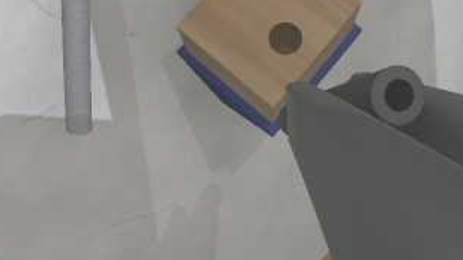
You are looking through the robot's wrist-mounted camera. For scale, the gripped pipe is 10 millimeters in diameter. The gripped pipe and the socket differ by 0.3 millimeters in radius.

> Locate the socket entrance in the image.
(285, 38)
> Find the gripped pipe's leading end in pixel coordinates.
(295, 119)
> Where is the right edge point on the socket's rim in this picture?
(302, 37)
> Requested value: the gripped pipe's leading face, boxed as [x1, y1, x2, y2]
[278, 101, 312, 137]
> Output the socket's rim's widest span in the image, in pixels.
34 px
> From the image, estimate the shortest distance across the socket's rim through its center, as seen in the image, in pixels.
32 px
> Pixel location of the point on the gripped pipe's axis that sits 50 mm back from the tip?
(357, 105)
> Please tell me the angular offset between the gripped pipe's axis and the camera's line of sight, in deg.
14°
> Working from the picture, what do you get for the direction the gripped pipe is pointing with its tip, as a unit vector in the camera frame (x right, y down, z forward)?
[0.01, 0.24, 0.97]
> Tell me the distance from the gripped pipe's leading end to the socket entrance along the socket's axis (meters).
0.0115 m
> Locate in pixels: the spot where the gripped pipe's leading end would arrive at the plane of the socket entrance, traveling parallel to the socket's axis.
(293, 126)
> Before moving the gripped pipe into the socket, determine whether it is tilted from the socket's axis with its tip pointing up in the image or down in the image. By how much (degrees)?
Up, 8°
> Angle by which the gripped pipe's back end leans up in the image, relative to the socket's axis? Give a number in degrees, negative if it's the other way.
-8
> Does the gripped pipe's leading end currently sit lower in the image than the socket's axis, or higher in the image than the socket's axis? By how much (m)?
Lower, 0.0277 m
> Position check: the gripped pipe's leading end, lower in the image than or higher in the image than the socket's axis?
Lower
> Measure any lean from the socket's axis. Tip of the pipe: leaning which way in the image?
Left
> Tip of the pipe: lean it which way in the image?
Right
